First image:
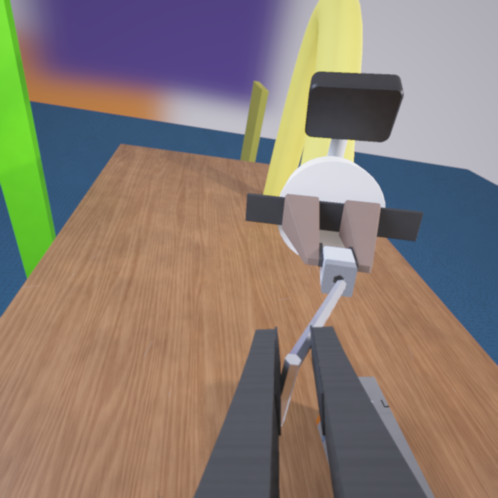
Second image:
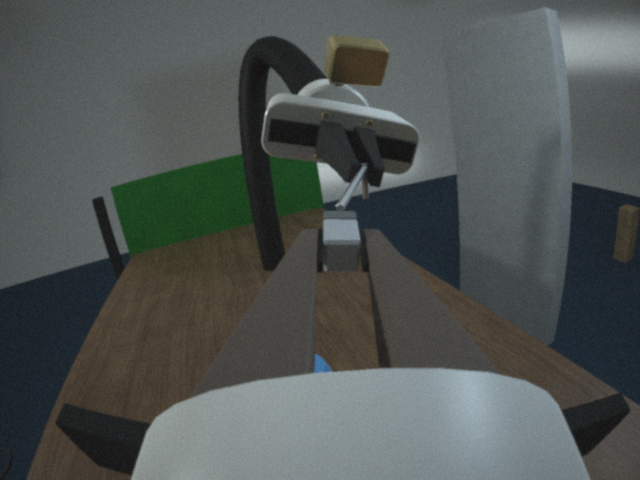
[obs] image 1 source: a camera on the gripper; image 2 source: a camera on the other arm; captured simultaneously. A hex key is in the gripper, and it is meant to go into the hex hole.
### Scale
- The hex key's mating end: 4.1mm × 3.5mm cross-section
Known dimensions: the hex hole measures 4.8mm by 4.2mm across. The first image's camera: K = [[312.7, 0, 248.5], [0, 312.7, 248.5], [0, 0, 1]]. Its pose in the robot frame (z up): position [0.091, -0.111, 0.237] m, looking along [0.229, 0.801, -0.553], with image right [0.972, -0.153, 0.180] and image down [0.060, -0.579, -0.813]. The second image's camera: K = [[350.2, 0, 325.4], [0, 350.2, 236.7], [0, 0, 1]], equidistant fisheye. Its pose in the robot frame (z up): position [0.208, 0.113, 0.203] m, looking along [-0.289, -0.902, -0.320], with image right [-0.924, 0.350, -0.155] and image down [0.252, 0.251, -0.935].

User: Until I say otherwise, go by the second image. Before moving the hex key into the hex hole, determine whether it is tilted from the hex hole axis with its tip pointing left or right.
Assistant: left
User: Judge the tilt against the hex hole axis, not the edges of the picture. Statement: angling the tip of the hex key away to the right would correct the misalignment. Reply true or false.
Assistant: true
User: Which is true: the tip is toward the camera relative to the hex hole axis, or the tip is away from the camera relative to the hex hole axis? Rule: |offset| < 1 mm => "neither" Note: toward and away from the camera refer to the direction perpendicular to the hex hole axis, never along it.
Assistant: toward
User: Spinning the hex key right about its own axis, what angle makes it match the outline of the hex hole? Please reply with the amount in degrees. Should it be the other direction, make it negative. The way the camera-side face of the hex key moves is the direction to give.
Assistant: 5.3
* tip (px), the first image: [341, 284]
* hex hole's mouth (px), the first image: [338, 280]
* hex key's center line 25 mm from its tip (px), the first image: [324, 312]
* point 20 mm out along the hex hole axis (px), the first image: [342, 304]
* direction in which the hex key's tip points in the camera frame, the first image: [0.47, -0.27, 0.84]
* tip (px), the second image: [339, 208]
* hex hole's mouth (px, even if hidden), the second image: [339, 226]
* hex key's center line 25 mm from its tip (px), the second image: [352, 186]
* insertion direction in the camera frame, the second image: [0.00, 0.51, -0.86]
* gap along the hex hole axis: 10.3 mm
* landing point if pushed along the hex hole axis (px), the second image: [340, 218]
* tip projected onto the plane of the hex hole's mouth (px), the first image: [339, 273]
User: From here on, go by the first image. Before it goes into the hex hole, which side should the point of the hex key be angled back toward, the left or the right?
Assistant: It should be angled back toward the left.
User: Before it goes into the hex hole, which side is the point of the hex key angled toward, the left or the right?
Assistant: It's angled toward the right.
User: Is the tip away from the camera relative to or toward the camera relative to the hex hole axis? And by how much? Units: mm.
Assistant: toward, 3.3 mm
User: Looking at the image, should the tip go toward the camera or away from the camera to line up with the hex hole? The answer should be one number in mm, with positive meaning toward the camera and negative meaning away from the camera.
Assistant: -3.3
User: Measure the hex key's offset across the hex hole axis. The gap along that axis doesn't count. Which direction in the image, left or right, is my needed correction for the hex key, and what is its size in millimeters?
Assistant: Left, 0.8 mm
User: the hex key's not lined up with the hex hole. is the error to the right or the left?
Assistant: to the right
